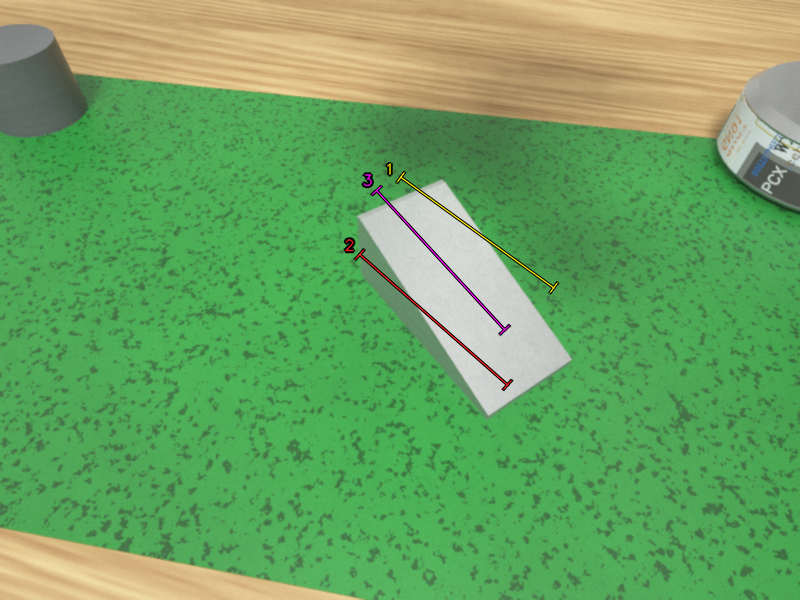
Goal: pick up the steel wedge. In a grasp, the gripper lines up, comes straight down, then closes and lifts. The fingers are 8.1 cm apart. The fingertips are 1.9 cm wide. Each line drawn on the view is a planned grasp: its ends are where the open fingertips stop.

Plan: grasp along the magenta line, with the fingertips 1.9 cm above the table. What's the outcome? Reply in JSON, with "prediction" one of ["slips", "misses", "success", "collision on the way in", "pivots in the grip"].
{"prediction": "slips"}
